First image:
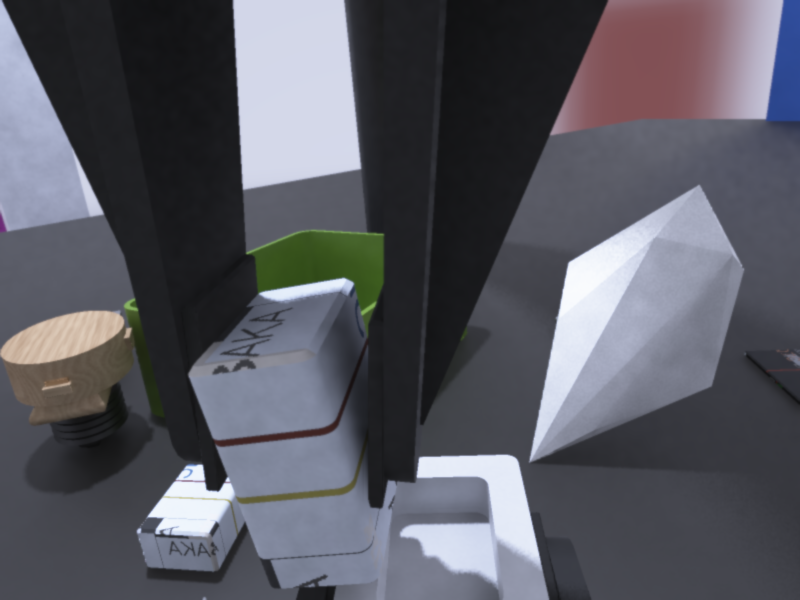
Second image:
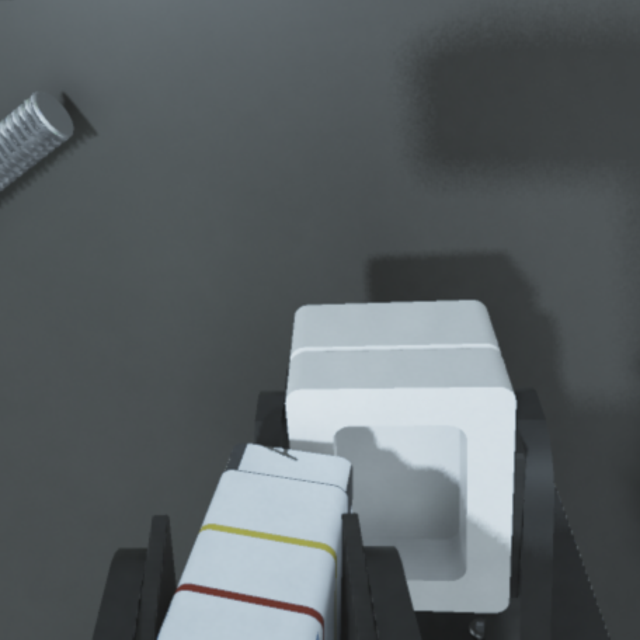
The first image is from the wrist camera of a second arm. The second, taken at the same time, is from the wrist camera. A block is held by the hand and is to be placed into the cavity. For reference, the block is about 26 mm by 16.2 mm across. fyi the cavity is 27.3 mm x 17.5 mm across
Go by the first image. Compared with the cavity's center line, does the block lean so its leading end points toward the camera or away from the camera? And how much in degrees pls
Toward, 1°

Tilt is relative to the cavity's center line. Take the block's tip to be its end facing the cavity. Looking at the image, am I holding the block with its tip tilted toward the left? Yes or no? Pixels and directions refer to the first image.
No

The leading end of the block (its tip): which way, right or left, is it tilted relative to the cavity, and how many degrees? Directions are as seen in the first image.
Right, 8°

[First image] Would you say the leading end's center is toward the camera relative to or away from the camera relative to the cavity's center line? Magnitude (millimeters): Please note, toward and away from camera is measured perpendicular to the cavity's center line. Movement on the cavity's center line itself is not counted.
Away, 1.9 mm

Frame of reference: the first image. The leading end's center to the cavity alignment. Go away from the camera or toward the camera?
Toward

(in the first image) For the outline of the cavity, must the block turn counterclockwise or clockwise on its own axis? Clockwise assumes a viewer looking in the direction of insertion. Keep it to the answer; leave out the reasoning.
Counterclockwise

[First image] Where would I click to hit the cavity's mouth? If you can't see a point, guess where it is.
(438, 533)

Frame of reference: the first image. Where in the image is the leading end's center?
(342, 521)

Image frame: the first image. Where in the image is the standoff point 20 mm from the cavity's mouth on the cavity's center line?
(431, 424)

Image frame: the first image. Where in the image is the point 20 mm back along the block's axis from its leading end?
(308, 412)

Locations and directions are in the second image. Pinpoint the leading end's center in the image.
(293, 520)

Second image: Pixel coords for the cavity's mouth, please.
(401, 506)

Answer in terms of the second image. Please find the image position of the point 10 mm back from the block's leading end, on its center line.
(278, 577)

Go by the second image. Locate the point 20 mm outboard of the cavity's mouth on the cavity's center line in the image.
(412, 629)

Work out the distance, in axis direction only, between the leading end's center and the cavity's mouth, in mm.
2.9 mm

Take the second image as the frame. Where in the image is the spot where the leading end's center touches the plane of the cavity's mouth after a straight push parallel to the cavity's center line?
(295, 505)

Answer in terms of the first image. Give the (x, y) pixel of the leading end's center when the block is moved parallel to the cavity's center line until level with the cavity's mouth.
(344, 535)

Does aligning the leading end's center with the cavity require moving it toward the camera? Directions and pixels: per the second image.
Yes
